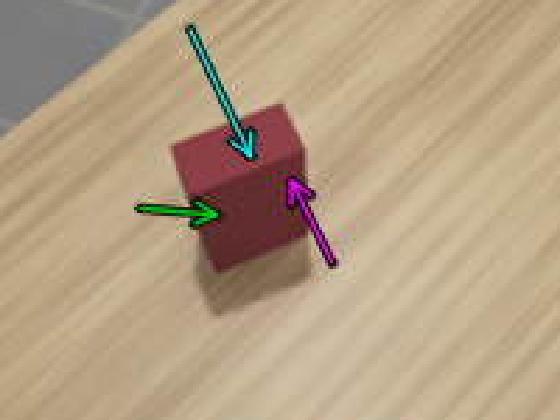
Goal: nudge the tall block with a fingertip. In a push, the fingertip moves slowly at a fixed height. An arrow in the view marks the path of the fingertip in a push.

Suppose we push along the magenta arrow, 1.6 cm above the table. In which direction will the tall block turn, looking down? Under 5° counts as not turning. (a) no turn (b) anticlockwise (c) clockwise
b
